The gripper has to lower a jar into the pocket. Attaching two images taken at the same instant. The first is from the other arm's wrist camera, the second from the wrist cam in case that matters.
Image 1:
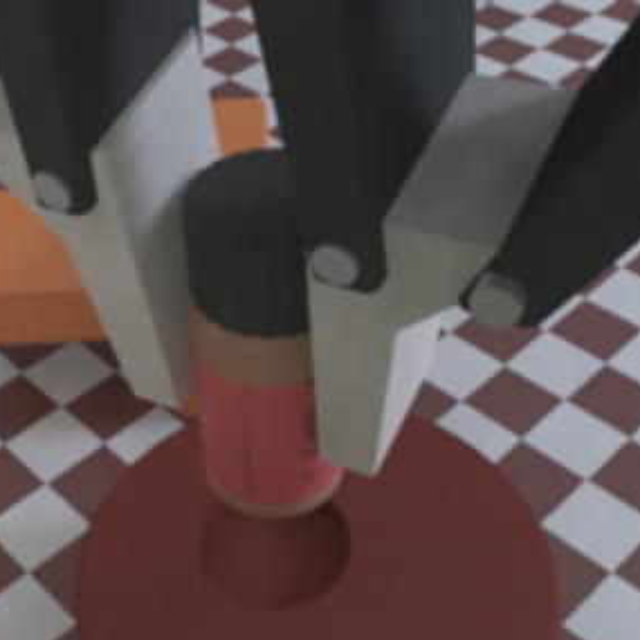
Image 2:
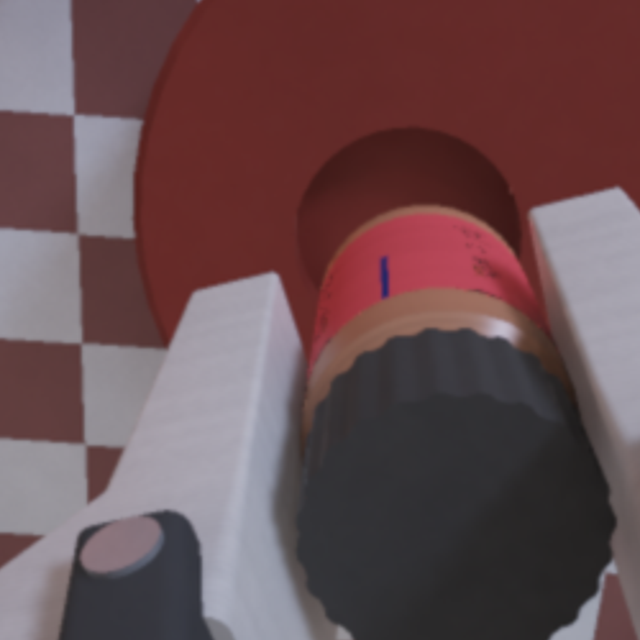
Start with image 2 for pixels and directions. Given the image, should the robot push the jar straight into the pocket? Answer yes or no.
Yes. It's lined up and straight, so guide it straight in.
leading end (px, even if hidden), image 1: [274, 470]
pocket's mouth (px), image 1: [273, 541]
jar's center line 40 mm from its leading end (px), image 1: [272, 266]
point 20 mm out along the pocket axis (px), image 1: [272, 473]
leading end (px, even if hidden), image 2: [422, 301]
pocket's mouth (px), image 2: [407, 242]
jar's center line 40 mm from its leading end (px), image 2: [445, 471]
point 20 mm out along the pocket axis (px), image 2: [412, 290]
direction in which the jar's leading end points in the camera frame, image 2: [0.01, -0.38, 0.92]
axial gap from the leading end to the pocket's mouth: 2.22 cm
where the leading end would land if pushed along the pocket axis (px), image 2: [415, 247]
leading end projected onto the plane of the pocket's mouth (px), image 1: [274, 546]

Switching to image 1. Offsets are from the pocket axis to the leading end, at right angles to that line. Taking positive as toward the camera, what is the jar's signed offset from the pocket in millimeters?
+1.1 mm

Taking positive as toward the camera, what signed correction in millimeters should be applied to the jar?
-1.1 mm
